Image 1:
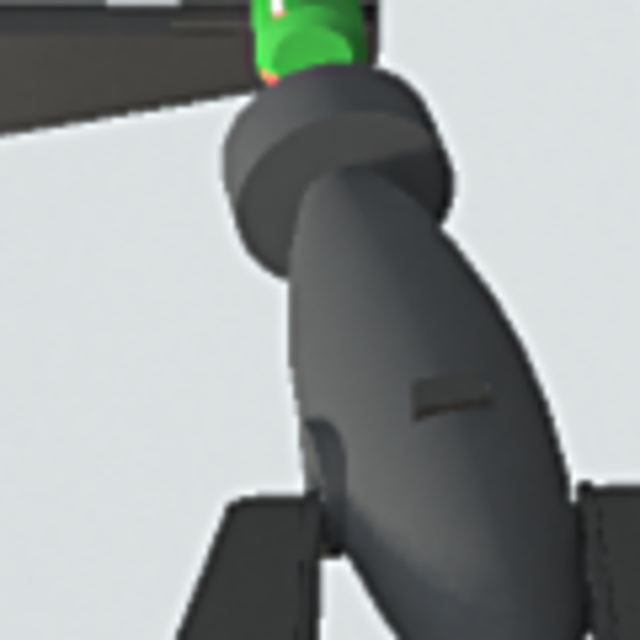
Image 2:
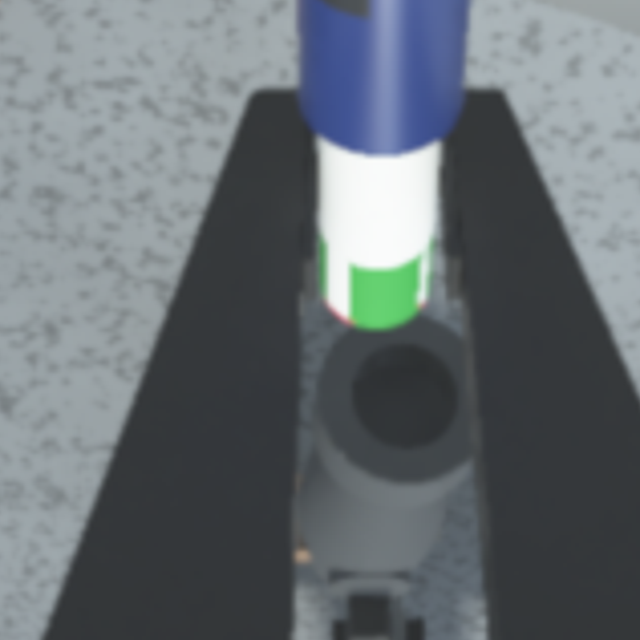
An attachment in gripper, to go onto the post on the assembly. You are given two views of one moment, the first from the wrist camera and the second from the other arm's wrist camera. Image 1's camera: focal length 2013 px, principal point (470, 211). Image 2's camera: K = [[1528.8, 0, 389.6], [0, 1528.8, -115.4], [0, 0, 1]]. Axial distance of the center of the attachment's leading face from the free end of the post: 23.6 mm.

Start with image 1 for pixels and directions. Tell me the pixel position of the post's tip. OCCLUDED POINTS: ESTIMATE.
(312, 61)
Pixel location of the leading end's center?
(328, 149)
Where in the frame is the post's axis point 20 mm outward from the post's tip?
(323, 163)
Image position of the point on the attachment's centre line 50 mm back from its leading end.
(461, 524)
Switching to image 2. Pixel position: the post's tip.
(375, 288)
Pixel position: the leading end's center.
(404, 394)
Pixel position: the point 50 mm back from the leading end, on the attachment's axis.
(364, 523)
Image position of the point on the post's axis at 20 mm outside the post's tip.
(372, 382)
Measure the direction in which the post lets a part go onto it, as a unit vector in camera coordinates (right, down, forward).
[0.02, -0.74, -0.67]
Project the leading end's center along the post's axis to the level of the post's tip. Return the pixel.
(411, 284)
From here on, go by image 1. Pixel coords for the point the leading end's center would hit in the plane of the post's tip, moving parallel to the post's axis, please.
(314, 29)
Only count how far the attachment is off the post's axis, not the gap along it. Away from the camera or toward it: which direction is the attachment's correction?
Away from the camera.
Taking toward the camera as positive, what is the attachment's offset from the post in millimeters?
4.0 mm
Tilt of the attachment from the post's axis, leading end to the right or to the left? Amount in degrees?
Left, 8.4°
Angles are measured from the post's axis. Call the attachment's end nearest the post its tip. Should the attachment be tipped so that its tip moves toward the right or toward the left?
Its tip should move toward the right.
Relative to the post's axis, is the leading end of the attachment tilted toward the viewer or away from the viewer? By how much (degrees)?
Toward, 5.4°
